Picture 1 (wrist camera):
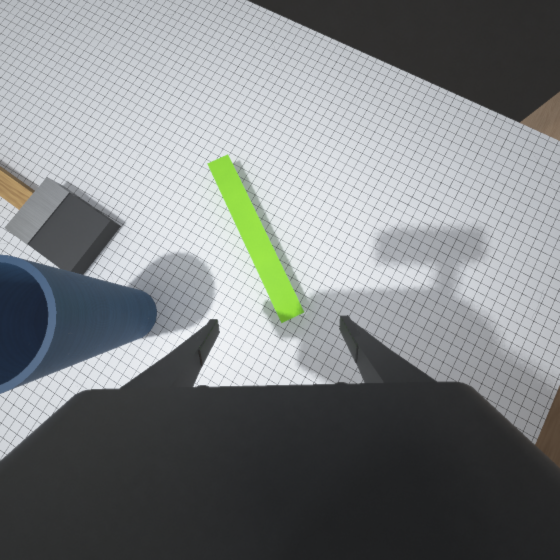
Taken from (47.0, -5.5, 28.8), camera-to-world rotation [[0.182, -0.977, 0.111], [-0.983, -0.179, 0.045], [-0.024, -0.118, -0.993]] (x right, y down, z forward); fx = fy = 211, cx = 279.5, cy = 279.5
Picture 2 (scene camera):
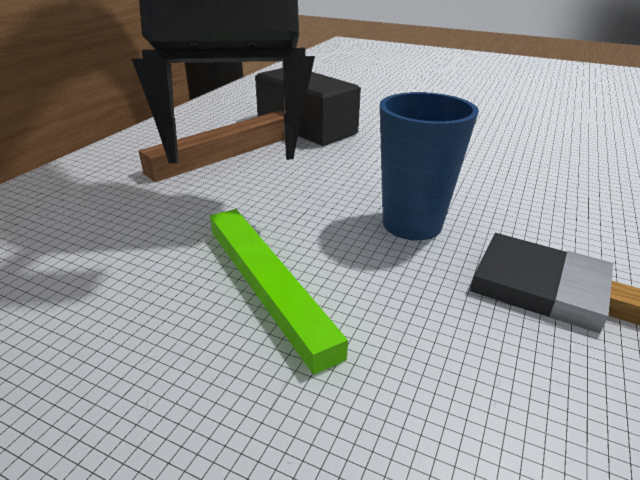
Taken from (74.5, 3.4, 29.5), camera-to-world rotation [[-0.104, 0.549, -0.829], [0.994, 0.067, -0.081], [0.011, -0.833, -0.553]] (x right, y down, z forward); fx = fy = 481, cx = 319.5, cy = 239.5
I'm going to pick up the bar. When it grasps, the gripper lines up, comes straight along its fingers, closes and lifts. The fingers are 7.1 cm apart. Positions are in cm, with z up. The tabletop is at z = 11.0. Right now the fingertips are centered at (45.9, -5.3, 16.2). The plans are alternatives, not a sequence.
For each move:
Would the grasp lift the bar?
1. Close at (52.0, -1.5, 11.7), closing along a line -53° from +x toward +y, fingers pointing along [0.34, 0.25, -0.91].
Yes.
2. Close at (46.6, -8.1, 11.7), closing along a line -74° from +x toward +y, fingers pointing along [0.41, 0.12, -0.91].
No.
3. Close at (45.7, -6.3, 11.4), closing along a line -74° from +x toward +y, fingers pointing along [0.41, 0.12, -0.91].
No.
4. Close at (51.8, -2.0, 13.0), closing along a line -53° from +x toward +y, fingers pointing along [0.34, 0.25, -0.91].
No.
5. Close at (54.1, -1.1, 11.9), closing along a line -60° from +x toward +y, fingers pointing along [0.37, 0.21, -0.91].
Yes.
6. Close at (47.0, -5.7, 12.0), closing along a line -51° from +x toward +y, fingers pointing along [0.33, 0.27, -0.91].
Yes.
